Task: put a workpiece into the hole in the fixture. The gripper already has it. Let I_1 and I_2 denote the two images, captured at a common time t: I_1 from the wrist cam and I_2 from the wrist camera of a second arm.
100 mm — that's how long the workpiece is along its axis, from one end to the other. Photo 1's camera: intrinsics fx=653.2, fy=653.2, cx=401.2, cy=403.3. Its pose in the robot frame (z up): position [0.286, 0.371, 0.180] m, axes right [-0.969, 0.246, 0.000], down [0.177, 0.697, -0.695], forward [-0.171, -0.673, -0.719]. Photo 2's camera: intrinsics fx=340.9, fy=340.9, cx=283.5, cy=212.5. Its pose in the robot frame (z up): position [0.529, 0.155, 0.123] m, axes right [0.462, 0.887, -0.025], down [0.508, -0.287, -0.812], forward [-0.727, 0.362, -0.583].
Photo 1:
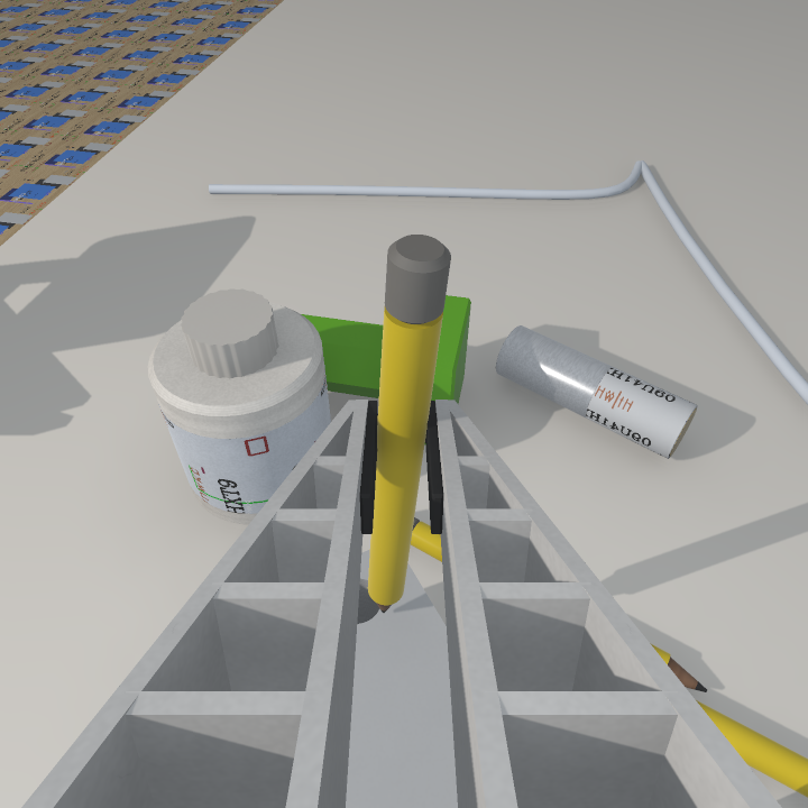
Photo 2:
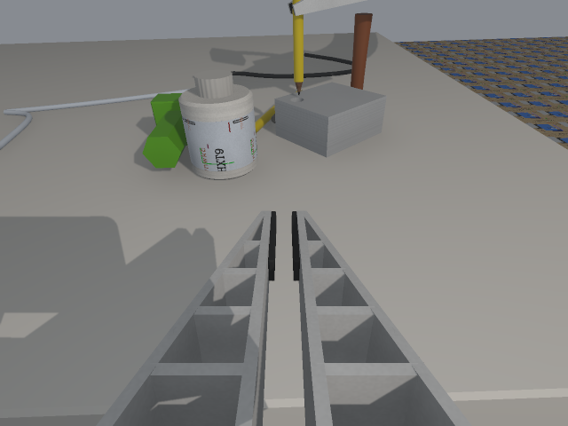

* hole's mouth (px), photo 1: (357, 600)
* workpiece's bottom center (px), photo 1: (383, 611)
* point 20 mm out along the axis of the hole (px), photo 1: (352, 557)
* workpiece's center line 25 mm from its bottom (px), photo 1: (389, 556)
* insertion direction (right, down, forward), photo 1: [0.00, 0.69, 0.72]
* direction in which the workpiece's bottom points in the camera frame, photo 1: [-0.07, 0.69, 0.72]
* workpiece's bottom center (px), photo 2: (299, 95)
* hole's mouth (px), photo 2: (296, 99)
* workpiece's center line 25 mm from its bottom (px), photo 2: (298, 63)
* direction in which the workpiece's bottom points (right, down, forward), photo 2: [0.04, 0.85, 0.53]
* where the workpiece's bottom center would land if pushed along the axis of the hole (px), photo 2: (299, 97)
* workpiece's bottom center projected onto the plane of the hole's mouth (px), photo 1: (383, 614)
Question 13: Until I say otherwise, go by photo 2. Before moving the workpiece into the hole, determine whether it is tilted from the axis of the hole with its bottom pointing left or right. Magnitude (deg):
1 degree right
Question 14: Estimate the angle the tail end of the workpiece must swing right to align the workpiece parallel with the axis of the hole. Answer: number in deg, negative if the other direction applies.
1
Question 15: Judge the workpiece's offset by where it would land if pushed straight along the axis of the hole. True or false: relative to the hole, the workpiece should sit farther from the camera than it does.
False
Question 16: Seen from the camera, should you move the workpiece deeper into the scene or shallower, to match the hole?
Shallower
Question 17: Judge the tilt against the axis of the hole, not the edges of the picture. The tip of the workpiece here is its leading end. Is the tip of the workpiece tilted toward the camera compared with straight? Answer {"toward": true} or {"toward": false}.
{"toward": true}
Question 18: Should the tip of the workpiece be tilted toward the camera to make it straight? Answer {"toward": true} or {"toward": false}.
{"toward": false}
